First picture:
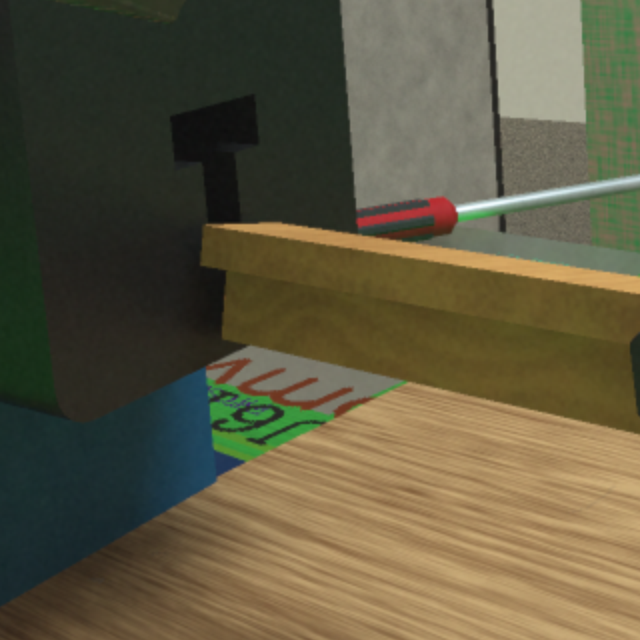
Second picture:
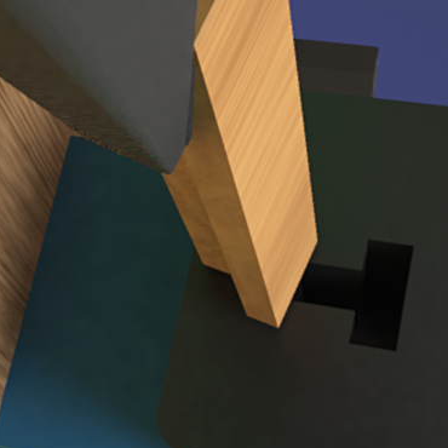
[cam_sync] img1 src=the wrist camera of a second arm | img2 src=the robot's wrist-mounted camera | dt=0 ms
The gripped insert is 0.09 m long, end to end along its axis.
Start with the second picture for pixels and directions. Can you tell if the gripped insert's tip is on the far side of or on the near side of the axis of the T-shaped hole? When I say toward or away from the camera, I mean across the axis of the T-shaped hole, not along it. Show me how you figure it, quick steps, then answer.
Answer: The second picture: leading end at [253, 267], T-shaped hole at [349, 289]
The first picture: leading end at [235, 280], T-shaped hole at [219, 168]
Let g be the gap along the axis, d the offset away from the second picture's camera, and s the offset to the right in the second picture
s ≈ -16.6 mm
In the second picture it looks 3.4 mm out along the axis: 0.29 g + 0.94 d + 0.16 s = 3.4
In the first picture it looks 3.8 mm out along the axis: 0.76 g - 0.55 d - 0.35 s = 3.8
Solving: g = 1.6 mm, d = 5.9 mm
Answer: far side
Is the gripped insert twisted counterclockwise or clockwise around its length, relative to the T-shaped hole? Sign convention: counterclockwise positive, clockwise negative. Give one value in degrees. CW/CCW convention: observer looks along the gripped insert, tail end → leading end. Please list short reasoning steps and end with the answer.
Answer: Across its leading end, its midline runs from [211, 252] to [295, 283]
Matched to the T-shaped hole, that would run from [208, 261] to [298, 274]
So it's rolled about 13° clockwise
Answer: -13
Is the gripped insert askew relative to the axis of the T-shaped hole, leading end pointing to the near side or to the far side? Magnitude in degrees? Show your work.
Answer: If it were straight, the gripped insert would be seen about 19° from end-on
It's seen about 21° from end-on
Its tail end leans 21 - 19 = 2° to the far side, so its leading end points to the near side
Answer: near side, 2 degrees
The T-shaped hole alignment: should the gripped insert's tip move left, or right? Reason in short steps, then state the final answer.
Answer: Leading end at [253, 267], T-shaped hole at [349, 289]
Gap along the axis ≈ 1.7 mm
Pushed straight in, it lands at [254, 270]
Its miss has a component of 92.0 px left
Scale that way ≈ 5.55 px/mm
Offset = 92.0 / 5.55 = 16.6 mm
Answer: right
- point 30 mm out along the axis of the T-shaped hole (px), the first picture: [382, 180]
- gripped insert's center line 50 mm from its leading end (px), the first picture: [522, 334]
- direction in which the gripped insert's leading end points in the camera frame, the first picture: [-0.74, -0.08, 0.66]
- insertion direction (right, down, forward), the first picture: [-0.76, -0.05, 0.65]
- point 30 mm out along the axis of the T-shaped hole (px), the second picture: [351, 230]
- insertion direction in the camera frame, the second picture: [0.17, 0.25, 0.95]
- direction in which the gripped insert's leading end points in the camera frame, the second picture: [0.19, 0.28, 0.94]
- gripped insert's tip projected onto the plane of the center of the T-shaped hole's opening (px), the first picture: [227, 279]
